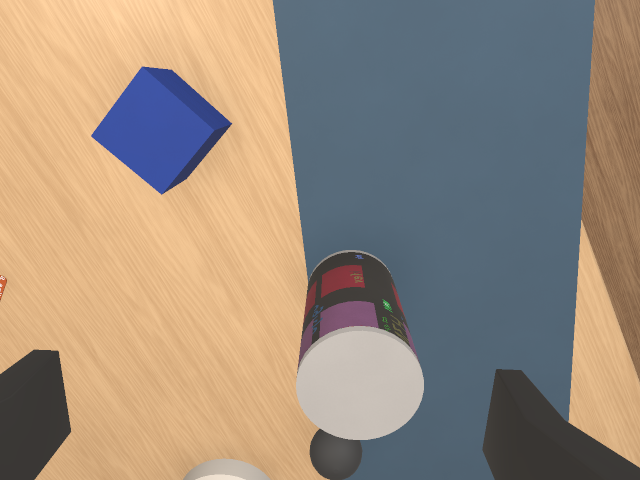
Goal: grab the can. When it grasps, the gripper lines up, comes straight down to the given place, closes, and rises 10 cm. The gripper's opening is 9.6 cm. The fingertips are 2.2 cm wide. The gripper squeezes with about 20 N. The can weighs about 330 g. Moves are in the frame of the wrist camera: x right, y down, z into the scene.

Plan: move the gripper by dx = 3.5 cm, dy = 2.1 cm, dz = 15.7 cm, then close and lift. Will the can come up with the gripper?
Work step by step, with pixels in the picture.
Open fingertips: (278, 340) and (450, 347)
Their height above the table: 9.7 cm
Way in: clear.
The fingers overlap it by 2.5 cm from their tips.
Width at the pads: 6.5 cm
Once gripped, the pads press on it about 5° from head-on.
Weight: about 330 g
Center of mass: (354, 329), 1.2 cm horizontally from the middle of where it's gripped
The pads can hold that.
Answer: Yes.
